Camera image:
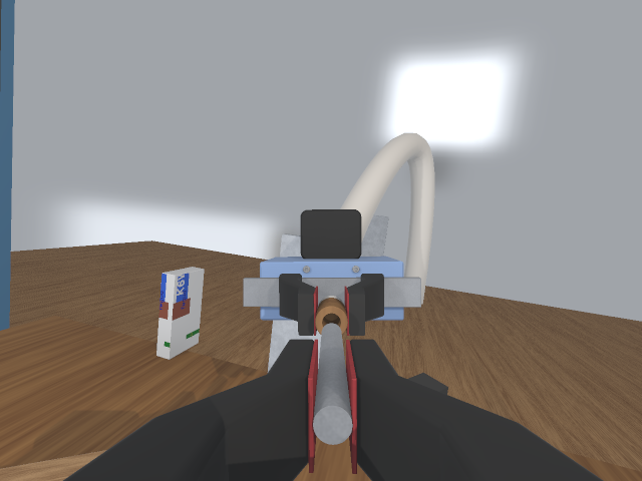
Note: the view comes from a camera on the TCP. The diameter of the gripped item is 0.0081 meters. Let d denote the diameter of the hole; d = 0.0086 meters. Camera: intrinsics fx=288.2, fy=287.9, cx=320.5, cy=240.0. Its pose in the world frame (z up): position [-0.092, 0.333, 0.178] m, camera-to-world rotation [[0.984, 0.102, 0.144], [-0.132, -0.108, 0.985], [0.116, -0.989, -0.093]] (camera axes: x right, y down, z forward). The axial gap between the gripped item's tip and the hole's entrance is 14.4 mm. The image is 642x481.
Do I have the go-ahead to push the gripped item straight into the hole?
Yes. It's lined up and straight, so guide it straight in.

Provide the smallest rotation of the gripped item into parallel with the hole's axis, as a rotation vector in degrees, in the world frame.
[0, 0, 0]

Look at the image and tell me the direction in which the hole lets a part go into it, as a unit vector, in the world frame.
[0.18, 0.98, -0.08]

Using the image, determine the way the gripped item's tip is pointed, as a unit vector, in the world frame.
[0.17, 0.98, -0.08]
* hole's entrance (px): (331, 322)
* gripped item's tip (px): (331, 333)
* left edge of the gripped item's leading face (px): (321, 333)
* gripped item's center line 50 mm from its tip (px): (332, 403)
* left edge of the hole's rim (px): (322, 322)
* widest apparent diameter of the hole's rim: 19 px
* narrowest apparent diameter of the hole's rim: 19 px
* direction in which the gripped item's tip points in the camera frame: [0.03, -0.01, 1.00]
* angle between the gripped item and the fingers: 0°
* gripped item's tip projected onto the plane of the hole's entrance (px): (331, 322)
